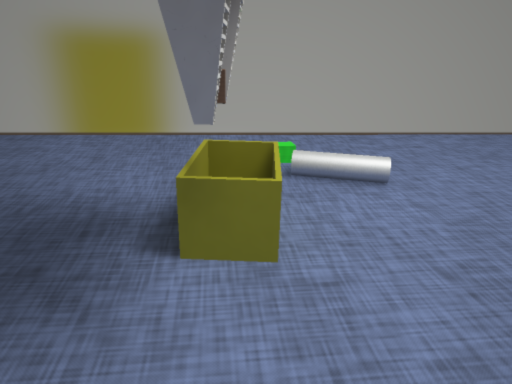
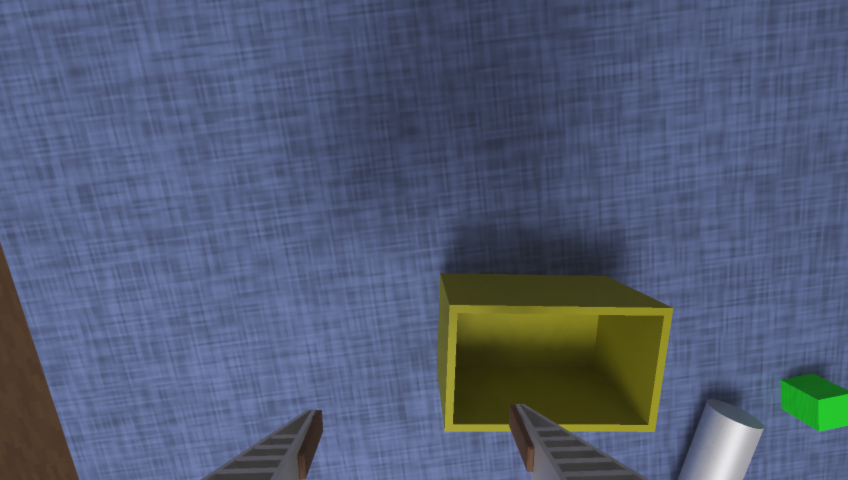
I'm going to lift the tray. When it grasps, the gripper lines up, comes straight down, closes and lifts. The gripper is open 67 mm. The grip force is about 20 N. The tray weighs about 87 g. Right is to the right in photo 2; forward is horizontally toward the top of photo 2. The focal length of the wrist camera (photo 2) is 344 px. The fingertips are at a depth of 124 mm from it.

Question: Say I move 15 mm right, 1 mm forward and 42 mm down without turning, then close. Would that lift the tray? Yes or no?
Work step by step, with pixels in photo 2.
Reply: Open fingertips: (377, 359) and (516, 356)
Their height above the table: 61 mm
Way in: clear.
Between the pads: nothing. They close 3 mm short of it.
Answer: No

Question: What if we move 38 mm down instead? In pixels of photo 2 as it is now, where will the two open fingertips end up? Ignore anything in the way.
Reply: (344, 364) and (486, 360)

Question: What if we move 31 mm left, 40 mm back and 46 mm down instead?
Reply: (288, 429) and (420, 426)
